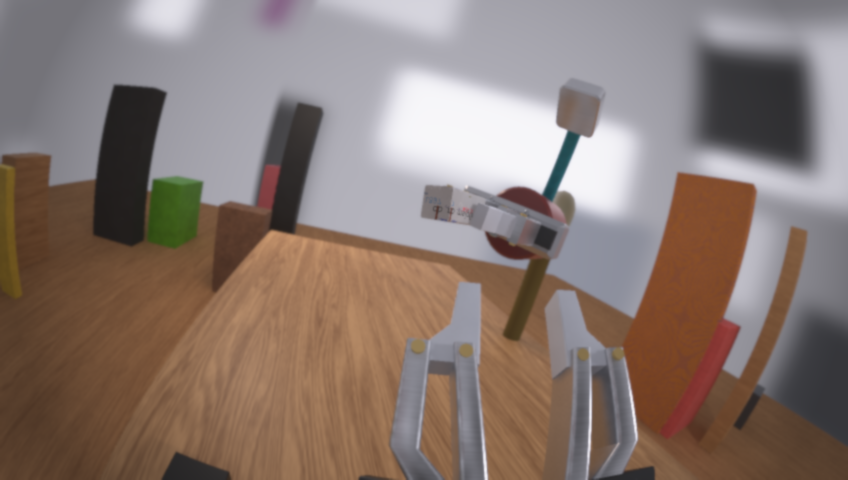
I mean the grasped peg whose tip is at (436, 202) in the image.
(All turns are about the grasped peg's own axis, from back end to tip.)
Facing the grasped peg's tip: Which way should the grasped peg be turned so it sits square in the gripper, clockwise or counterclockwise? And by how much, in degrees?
14 degrees clockwise
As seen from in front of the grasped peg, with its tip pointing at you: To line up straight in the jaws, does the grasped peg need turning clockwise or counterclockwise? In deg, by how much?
14 degrees clockwise
